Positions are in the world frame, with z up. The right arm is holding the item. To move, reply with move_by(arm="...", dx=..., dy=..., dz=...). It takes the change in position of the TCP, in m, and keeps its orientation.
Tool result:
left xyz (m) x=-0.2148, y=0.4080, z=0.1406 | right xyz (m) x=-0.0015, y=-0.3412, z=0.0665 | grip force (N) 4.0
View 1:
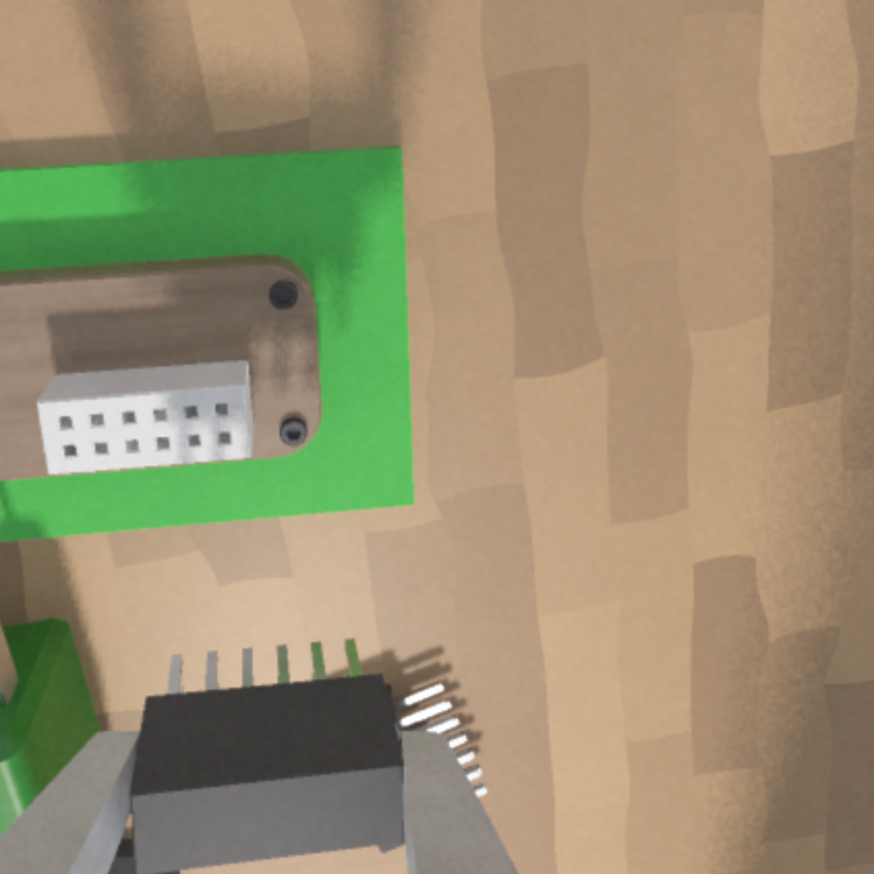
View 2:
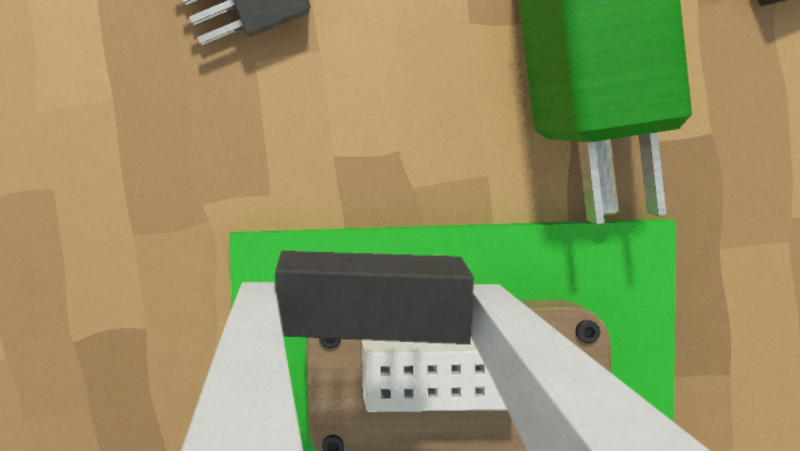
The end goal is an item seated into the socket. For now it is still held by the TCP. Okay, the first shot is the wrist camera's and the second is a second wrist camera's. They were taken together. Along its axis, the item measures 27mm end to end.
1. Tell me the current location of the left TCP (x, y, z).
x=-0.2148, y=0.4080, z=0.1406
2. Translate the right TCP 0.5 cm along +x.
move_by(arm="right", dx=0.0050, dy=0.0000, dz=0.0000)
